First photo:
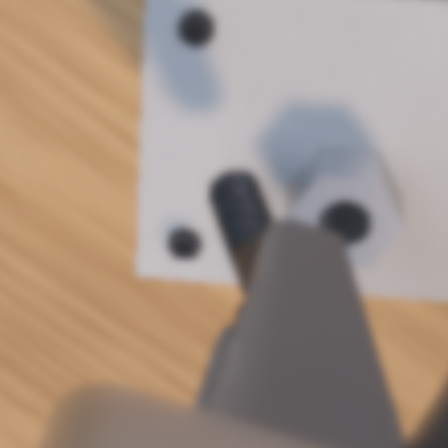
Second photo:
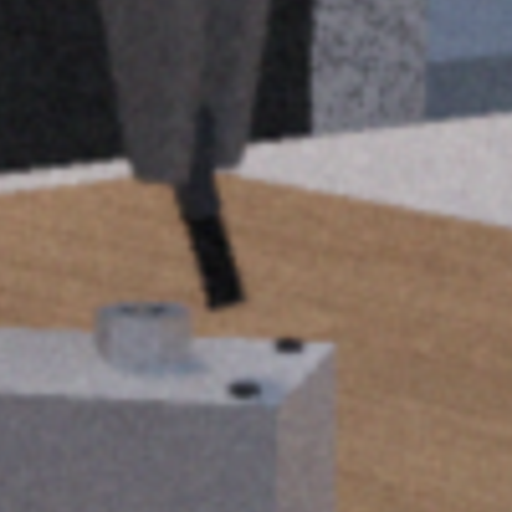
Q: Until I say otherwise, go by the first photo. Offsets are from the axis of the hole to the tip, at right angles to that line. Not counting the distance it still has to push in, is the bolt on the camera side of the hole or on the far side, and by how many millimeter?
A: On the camera side, 4.8 mm.
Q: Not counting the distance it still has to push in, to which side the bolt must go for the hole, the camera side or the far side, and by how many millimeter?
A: To the far side, 4.8 mm.
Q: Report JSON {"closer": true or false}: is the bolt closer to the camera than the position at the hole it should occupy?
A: {"closer": true}
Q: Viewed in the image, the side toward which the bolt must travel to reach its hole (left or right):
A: Right
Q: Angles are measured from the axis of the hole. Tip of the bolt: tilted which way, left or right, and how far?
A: 16° to the left
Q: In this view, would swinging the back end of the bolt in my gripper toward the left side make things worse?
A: No
